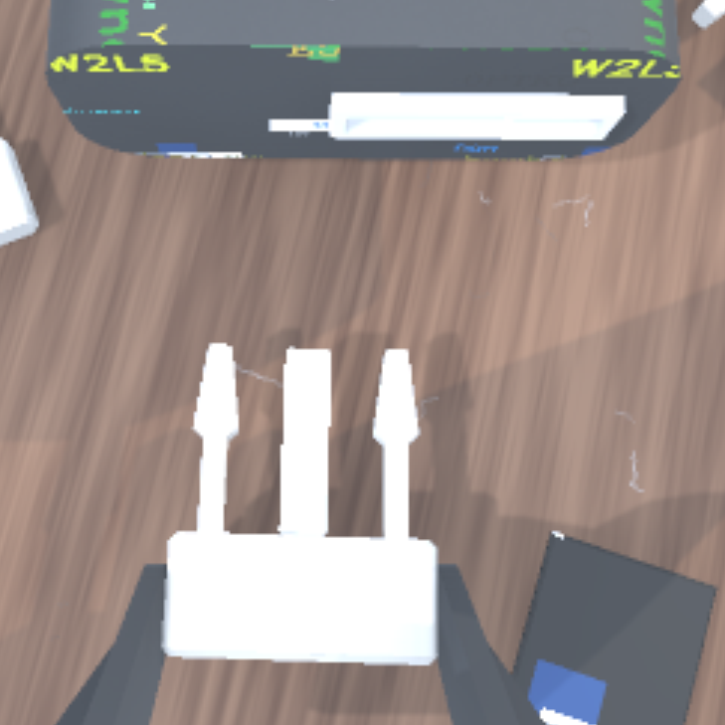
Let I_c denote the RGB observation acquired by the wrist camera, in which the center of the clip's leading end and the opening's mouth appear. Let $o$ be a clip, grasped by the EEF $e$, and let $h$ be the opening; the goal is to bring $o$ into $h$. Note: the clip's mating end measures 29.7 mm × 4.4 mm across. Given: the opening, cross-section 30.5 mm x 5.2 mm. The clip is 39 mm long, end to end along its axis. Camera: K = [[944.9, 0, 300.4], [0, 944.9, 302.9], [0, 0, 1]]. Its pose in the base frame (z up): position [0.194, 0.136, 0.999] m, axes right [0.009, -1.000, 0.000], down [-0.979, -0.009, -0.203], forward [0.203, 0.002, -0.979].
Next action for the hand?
Swing the clip's tail end 6 degrees farther from the camera, pivoting on its leading end. Shift the clip 21 mm right and 19 mm closer to the camera. Then guide it straight in.
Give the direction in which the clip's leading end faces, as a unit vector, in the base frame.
[0.99, -0.02, -0.11]
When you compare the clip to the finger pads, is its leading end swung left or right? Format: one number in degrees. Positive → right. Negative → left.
2
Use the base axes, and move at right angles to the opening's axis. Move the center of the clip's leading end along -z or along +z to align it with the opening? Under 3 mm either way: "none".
+z
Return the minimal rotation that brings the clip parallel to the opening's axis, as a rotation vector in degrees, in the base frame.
[0, -6, 1]
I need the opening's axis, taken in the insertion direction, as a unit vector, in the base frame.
[1.00, 0.00, 0.00]
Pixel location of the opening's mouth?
[472, 126]
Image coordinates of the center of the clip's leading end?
[308, 351]
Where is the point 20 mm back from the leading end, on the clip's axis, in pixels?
[303, 501]
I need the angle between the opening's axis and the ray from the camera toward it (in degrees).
68
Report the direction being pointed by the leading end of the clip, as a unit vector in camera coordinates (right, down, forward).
[0.03, -0.95, 0.31]
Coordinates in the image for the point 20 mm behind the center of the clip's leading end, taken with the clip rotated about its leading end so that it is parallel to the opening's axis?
[307, 502]
